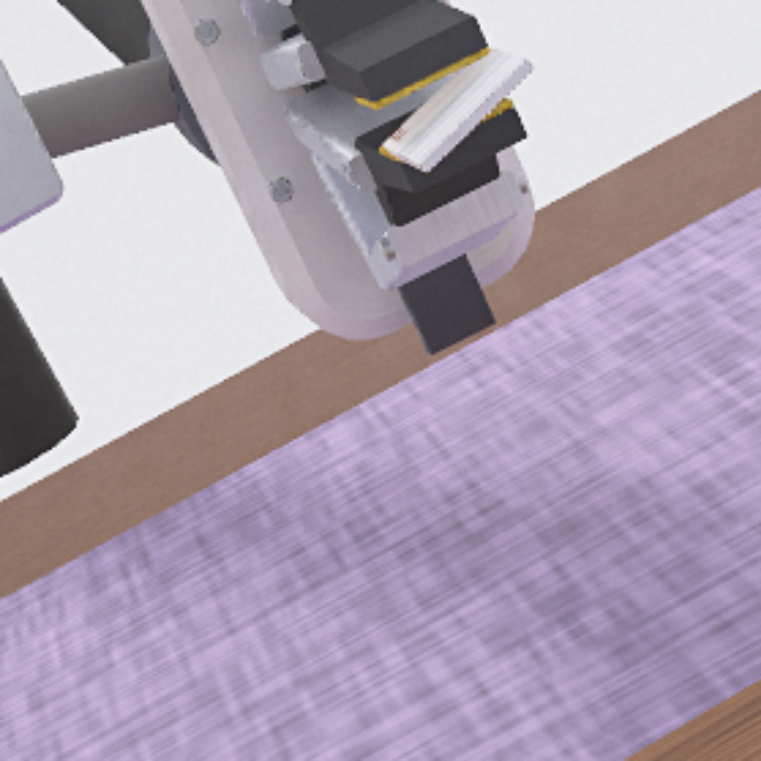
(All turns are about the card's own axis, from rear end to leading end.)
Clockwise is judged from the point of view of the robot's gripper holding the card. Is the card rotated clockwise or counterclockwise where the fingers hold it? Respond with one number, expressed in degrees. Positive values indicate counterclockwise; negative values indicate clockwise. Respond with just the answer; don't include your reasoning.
-18.0
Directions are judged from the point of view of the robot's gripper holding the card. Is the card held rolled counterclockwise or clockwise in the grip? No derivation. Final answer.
clockwise
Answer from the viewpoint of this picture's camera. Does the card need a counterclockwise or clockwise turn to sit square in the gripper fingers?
clockwise
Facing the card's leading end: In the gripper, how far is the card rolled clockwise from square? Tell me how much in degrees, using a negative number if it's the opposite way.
-18.0
